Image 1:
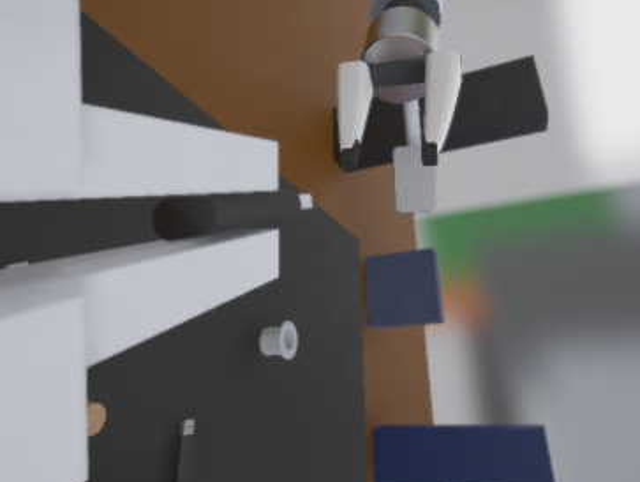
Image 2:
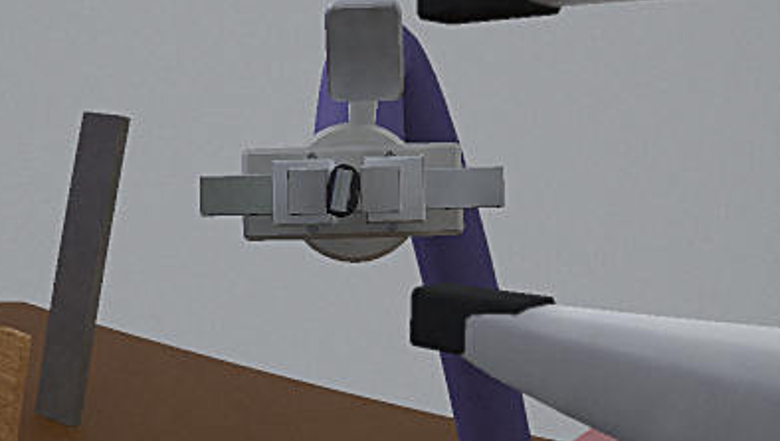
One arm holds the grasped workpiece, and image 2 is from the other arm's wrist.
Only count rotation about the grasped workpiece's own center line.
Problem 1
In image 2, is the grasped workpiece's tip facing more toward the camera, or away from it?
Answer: toward
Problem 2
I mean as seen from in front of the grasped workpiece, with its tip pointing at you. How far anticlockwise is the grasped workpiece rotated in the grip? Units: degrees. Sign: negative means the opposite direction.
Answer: -11.0
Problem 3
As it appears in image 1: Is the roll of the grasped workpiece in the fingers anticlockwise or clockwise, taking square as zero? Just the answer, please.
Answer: anticlockwise
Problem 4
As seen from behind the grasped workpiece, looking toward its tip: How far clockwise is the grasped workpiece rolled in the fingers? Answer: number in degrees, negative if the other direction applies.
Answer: -11.0
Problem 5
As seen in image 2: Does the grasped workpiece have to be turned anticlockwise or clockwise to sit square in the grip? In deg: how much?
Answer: 11.0° anticlockwise
